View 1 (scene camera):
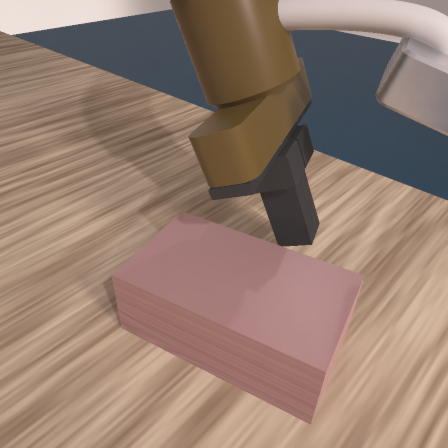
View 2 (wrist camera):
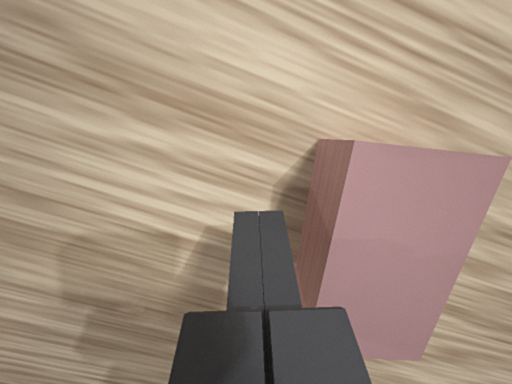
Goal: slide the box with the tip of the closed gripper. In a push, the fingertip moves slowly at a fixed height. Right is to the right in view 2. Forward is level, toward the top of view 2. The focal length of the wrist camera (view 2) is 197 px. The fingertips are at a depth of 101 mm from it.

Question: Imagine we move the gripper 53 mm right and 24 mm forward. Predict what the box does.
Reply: It slides, and turns clockwise by about 25° (seen from above).

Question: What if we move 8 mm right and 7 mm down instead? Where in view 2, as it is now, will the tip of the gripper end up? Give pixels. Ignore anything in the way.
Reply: (273, 219)

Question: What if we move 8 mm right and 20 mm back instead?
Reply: (272, 259)

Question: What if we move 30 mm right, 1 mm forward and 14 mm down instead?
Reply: (309, 213)

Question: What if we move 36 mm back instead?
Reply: (258, 283)
